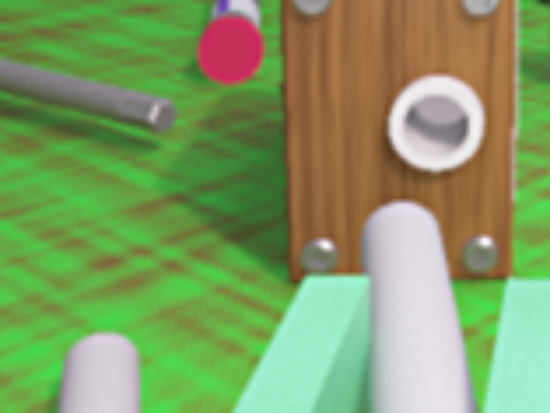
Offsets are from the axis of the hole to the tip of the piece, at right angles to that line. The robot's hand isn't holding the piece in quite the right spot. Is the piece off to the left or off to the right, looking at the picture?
It's off to the left.
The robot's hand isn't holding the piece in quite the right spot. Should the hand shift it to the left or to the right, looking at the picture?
It should shift it to the right.
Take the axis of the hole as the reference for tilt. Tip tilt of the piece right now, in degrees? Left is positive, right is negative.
+8°
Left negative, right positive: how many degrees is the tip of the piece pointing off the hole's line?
-8°
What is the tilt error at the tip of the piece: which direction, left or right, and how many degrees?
Left, 8°
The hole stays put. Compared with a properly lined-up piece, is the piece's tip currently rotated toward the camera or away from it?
The tip is rotated 3° away from the camera.
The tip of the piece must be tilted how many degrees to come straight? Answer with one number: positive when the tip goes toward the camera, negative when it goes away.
+3°
